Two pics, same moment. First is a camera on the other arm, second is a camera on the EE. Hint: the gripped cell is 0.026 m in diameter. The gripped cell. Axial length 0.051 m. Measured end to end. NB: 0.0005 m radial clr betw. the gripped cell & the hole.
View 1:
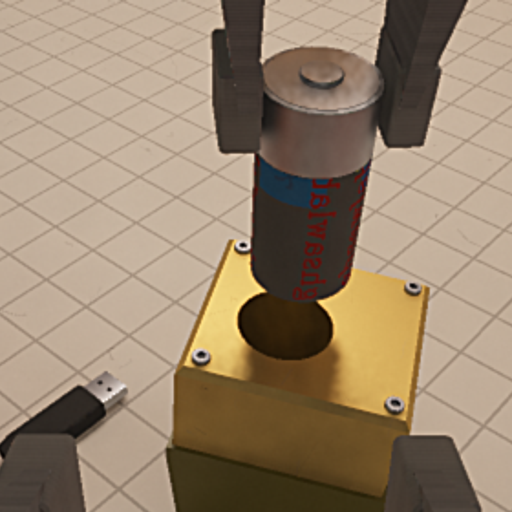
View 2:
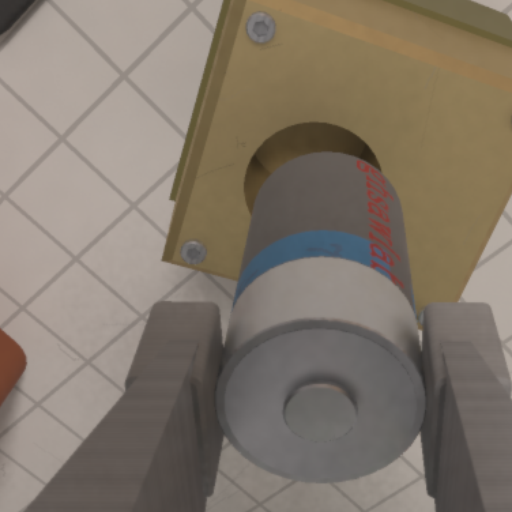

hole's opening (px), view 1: [285, 323]
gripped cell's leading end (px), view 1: [300, 267]
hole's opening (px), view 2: [314, 189]
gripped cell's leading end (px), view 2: [327, 221]
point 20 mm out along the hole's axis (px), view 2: [318, 237]
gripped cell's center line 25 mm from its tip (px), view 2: [324, 298]
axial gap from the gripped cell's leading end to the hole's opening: 18 mm
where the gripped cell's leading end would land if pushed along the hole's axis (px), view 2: [322, 179]
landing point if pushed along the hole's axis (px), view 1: [290, 318]

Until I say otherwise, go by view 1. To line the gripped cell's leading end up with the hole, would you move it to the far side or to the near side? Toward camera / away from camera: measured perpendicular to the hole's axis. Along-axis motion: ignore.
near side

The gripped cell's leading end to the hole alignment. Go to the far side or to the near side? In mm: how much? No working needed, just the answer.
2 mm to the near side

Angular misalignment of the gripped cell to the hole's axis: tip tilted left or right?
right

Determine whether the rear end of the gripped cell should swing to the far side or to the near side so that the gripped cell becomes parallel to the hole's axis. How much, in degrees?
1 degree to the far side
